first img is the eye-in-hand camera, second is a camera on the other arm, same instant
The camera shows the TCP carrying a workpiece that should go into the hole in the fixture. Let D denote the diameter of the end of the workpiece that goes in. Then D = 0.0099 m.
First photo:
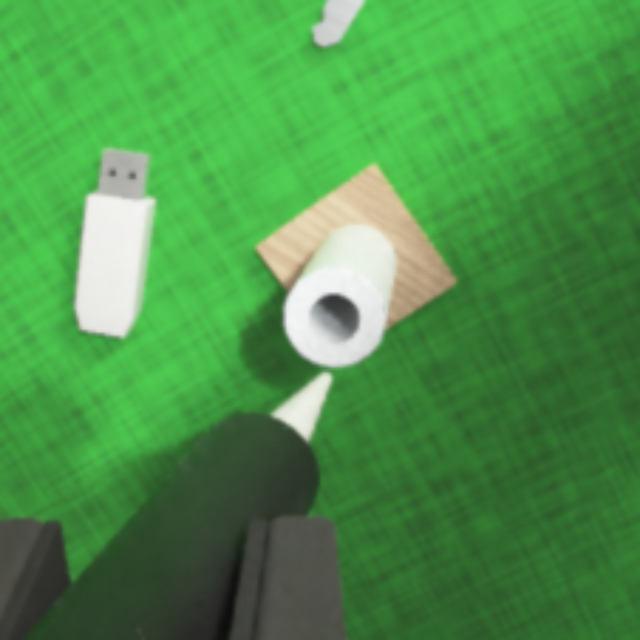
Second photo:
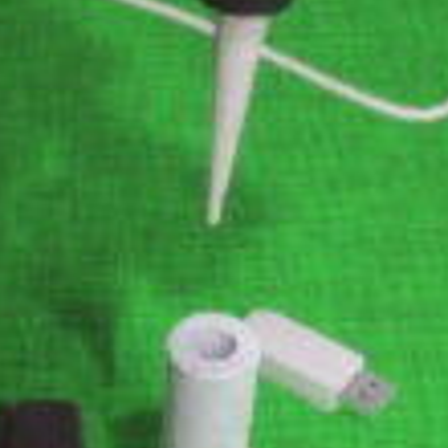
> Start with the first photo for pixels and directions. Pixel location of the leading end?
[325, 378]
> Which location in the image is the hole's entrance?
[334, 318]
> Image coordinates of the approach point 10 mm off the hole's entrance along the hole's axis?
[329, 330]
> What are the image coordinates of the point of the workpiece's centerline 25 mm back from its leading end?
[291, 425]
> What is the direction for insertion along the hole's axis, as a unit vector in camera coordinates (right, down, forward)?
[0.06, -0.45, 0.89]
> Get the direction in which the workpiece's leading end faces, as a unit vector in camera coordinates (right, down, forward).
[0.17, -0.44, 0.88]
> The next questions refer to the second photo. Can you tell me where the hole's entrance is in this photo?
[213, 344]
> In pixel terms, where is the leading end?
[212, 220]
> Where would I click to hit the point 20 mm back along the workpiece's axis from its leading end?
[225, 127]
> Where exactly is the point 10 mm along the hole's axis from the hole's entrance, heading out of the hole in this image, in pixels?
[217, 310]
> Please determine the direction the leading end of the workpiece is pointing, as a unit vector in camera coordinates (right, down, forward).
[-0.04, 0.72, 0.70]
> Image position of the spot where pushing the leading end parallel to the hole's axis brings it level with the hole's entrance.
[201, 345]
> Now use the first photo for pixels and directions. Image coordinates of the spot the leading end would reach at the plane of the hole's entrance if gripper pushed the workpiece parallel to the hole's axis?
[342, 329]
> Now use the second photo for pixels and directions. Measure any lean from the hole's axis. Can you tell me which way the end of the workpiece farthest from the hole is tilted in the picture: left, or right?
Right
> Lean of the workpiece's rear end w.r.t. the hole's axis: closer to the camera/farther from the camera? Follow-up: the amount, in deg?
6 degrees farther
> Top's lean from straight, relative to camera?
6° away from the camera.
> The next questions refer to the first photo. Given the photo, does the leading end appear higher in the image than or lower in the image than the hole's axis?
Lower
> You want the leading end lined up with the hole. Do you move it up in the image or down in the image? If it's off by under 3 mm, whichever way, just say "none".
none
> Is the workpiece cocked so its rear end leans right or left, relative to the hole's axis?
Left
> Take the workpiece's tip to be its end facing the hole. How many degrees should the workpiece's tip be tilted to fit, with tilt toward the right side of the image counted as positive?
-6°
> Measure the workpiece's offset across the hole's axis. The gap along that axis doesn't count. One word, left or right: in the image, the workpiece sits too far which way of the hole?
right
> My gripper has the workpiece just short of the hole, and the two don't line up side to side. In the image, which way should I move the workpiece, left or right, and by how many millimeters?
Left, 1.6 mm
